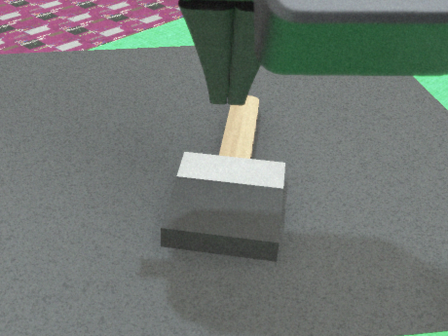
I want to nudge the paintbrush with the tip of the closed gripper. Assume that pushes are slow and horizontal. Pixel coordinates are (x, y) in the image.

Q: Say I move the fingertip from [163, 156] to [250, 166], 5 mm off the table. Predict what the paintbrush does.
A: It slides, and turns clockwise by about 30° (seen from above).
